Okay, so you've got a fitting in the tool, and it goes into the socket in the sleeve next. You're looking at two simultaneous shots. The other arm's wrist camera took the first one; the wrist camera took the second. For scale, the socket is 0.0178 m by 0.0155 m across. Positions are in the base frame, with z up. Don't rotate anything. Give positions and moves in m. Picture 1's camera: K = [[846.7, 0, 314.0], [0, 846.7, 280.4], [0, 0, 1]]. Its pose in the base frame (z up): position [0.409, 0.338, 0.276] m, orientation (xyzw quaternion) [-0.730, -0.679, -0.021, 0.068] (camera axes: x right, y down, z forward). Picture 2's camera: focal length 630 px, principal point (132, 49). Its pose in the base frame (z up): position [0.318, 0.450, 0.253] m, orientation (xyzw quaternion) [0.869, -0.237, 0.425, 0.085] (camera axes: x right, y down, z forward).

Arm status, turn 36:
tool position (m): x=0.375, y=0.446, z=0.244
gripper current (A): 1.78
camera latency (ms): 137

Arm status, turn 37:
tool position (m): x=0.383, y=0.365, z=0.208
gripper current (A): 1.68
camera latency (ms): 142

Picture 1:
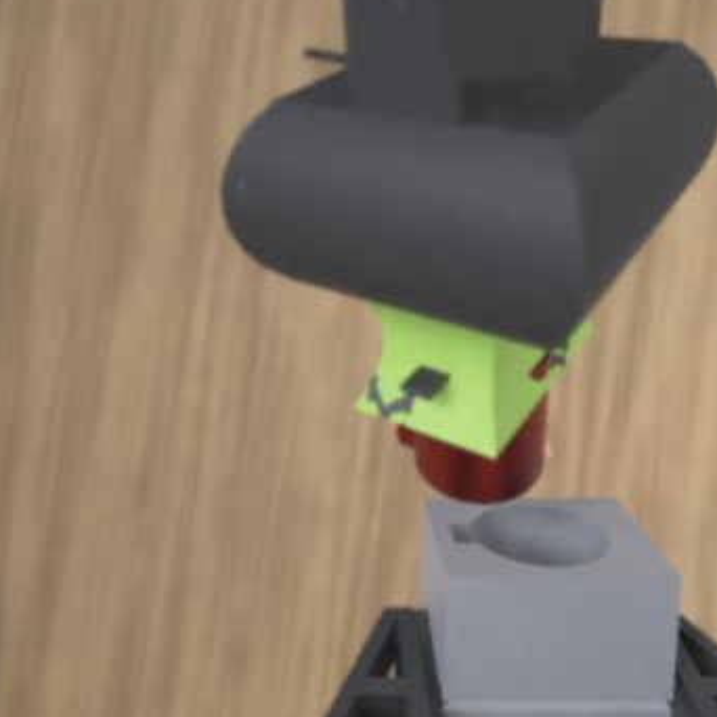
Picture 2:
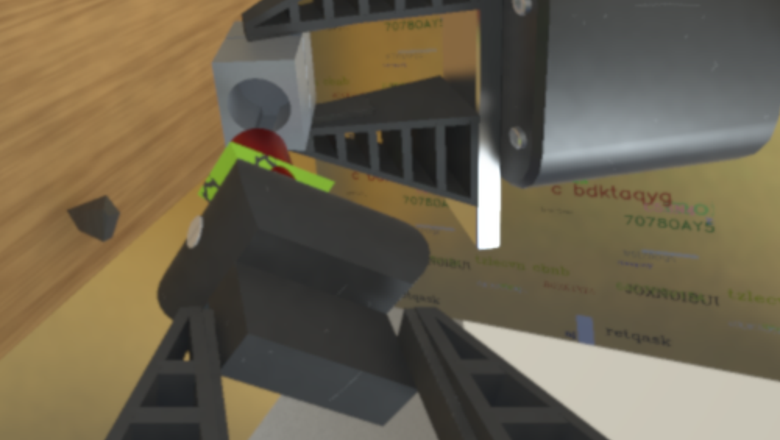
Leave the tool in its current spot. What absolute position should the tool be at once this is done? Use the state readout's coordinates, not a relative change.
x=0.383, y=0.365, z=0.208

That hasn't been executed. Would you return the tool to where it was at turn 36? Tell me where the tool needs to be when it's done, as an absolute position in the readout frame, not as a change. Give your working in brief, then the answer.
Now at x=0.383, y=0.365, z=0.208
Move by x=-0.008, y=0.081, z=0.036
x: 0.383 - 0.008 = 0.375
y: 0.365 + 0.081 = 0.446
z: 0.208 + 0.036 = 0.244
Answer: x=0.375, y=0.446, z=0.244
